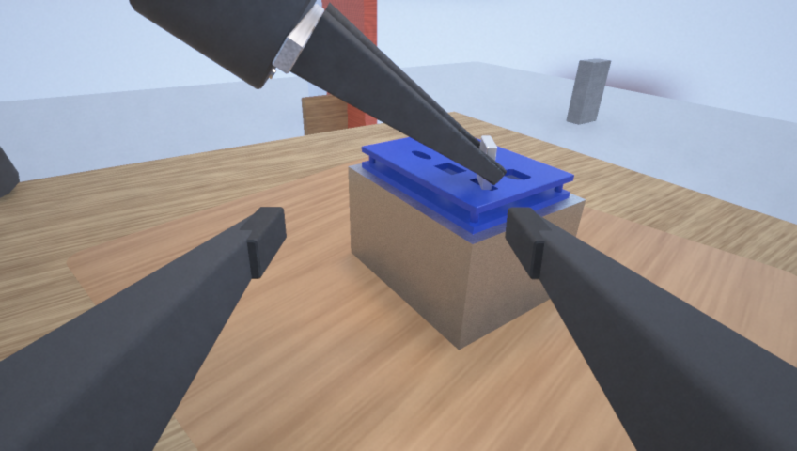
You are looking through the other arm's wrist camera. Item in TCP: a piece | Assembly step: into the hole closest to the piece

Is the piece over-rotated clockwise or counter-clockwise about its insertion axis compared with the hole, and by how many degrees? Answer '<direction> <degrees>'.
clockwise 34

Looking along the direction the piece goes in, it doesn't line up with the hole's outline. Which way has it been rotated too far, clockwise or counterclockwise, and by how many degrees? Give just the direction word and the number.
clockwise 34

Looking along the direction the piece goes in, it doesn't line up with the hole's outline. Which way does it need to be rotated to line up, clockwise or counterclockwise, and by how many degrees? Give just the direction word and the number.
counterclockwise 34
